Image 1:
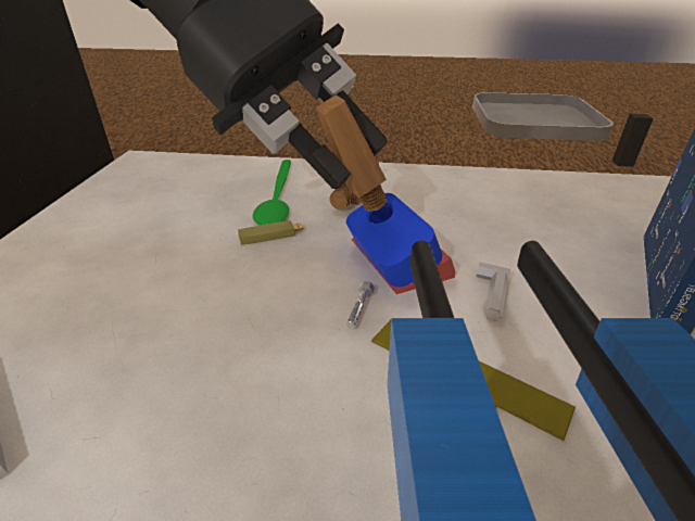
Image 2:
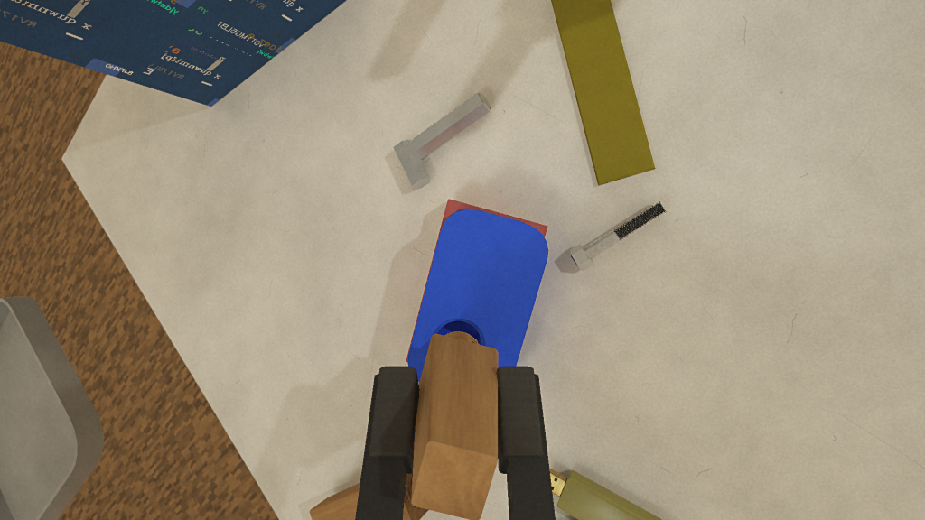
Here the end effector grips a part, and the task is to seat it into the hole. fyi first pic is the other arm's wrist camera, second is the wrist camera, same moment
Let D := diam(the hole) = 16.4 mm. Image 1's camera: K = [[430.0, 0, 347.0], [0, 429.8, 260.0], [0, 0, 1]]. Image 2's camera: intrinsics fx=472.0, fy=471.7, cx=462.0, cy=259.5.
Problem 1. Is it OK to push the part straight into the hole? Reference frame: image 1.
Yes. It's lined up and straight, so guide it straight in.
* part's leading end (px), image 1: [375, 203]
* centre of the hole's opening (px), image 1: [380, 213]
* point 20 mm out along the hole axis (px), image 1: [369, 189]
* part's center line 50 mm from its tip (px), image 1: [345, 137]
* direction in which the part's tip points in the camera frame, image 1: [0.38, 0.65, 0.66]
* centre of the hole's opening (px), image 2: [458, 344]
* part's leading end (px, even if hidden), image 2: [457, 353]
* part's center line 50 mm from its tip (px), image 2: [455, 426]
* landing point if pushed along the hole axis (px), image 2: [458, 344]
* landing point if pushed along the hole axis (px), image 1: [380, 213]
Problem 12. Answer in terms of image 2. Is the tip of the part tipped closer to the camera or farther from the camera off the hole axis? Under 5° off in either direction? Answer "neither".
neither
